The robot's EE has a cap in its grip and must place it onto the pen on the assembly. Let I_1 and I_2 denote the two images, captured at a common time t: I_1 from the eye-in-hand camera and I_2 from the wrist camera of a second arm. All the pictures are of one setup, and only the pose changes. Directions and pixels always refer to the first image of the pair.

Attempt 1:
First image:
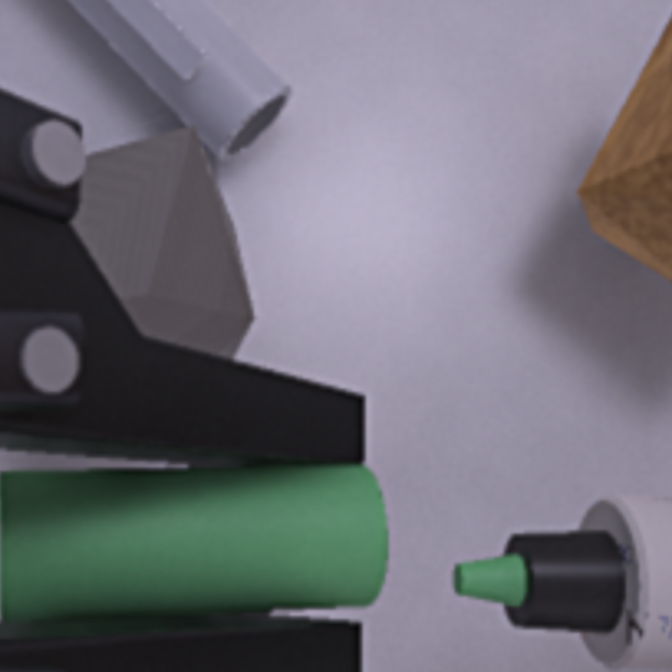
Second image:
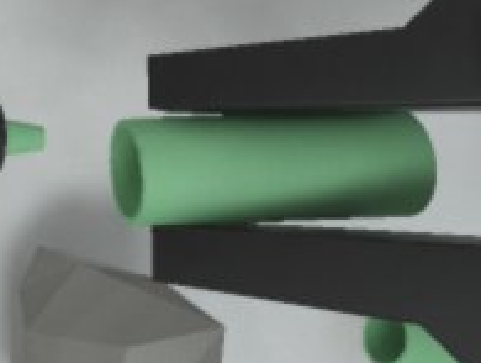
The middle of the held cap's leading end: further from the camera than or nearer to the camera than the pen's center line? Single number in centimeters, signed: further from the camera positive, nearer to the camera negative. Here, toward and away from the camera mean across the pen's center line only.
-0.27
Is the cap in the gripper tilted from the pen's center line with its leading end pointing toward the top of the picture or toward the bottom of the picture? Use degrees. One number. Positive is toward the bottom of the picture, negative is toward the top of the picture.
-3
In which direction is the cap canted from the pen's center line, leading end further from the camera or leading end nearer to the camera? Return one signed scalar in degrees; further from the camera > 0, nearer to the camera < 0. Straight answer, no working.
6

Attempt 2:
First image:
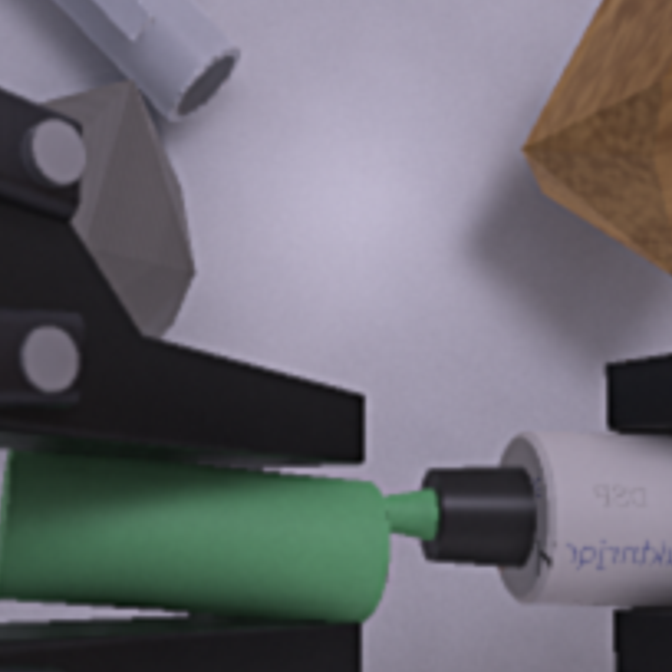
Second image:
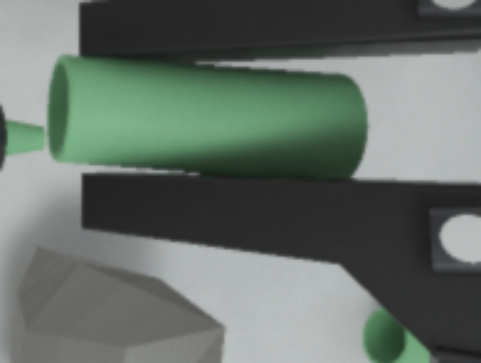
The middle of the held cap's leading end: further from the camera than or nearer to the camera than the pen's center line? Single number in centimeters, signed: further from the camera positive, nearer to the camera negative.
-0.28
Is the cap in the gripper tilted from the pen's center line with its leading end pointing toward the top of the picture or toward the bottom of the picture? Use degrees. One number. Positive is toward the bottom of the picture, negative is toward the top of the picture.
4
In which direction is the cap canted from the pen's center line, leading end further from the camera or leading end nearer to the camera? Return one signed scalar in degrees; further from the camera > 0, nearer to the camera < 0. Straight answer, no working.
8

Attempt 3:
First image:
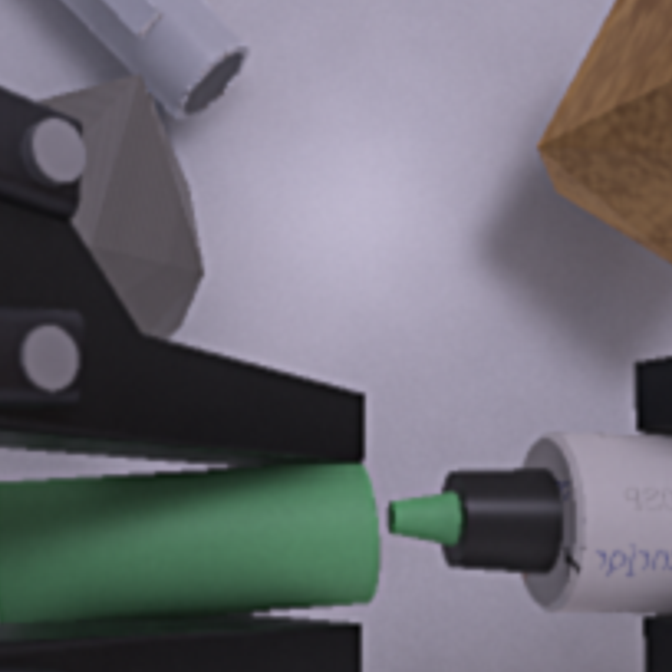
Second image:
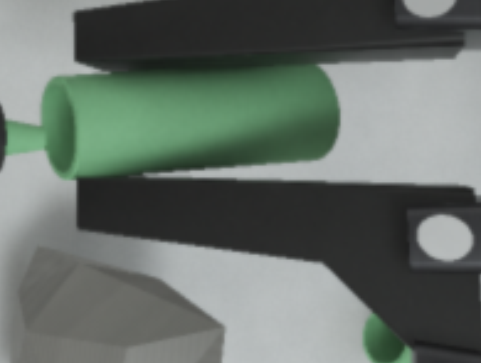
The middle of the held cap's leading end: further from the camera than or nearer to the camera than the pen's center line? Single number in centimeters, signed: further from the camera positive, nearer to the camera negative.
0.07
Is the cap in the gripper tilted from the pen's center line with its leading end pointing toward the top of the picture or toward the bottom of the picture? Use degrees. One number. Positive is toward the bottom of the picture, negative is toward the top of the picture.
-5
